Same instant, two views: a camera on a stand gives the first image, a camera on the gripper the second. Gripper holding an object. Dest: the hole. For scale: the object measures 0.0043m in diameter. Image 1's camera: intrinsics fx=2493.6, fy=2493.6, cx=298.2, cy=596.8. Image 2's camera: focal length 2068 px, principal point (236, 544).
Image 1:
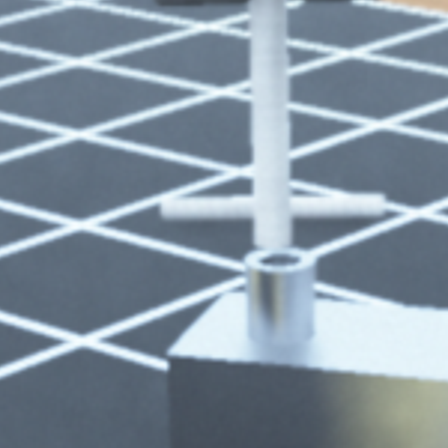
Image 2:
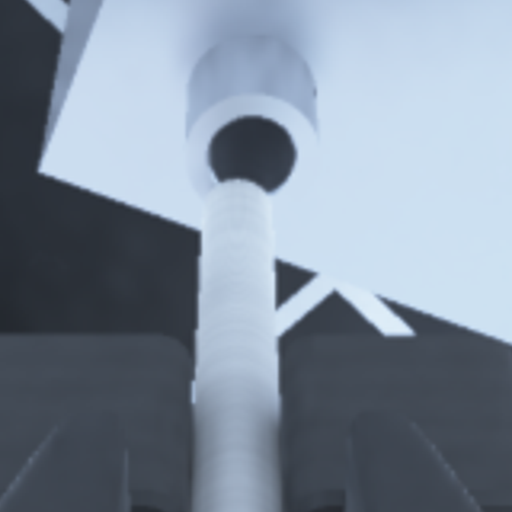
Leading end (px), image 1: (273, 244)
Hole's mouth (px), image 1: (279, 259)
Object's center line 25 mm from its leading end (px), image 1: (268, 30)
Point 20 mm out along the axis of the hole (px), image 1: (277, 95)
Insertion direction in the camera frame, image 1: [0.01, 0.90, 0.43]
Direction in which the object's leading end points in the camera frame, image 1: [0.02, 0.94, 0.34]
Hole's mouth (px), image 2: (252, 157)
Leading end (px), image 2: (237, 213)
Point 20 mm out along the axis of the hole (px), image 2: (254, 316)
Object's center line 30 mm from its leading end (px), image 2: (236, 431)
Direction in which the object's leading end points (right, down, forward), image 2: [0.00, -0.49, 0.87]
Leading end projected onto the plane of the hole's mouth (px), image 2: (237, 193)
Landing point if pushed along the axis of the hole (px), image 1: (274, 266)
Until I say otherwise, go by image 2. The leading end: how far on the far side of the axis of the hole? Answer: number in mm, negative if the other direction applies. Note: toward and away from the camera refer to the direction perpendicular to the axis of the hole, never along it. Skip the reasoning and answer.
2.4
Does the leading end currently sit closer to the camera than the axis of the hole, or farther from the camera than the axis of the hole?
Farther
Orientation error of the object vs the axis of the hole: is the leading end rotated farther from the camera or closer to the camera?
Farther
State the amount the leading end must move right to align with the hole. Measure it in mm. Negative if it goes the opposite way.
0.9
